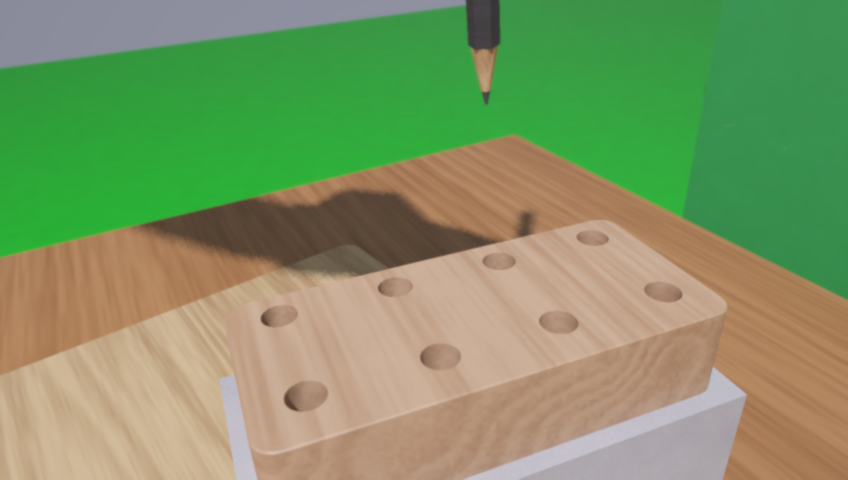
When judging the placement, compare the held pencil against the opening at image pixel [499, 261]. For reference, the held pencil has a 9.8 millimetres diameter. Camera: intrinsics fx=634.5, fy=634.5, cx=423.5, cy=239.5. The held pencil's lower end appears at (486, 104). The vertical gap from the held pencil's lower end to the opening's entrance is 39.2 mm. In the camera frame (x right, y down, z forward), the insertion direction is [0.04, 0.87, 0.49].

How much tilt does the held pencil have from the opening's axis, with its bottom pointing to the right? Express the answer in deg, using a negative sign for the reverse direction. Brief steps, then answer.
Bottom at (486, 104)
20 mm back along its center line: (484, 41)
If it were straight, that would be at (487, 39)
The difference has a component of 2.9 px to the left
At about 3.35 px/mm, that's 2.9 / 3.35 = 0.9 mm
Its top leans asin(0.9 / 20) = 3° that way, so its bottom points to the right
Answer: 3
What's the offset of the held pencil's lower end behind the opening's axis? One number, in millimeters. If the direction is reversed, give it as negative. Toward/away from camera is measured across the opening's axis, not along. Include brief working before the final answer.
Bottom at (486, 104), opening at (499, 261)
Gap along the axis ≈ 39.2 mm
Pushed straight in, it lands at (485, 214)
Its miss has a component of 46.5 px away from the viewer
Scale that way ≈ 1.5 px/mm
Offset = 46.5 / 1.5 = 31.0 mm
Answer: 31.0
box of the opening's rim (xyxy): [482, 252, 515, 270]
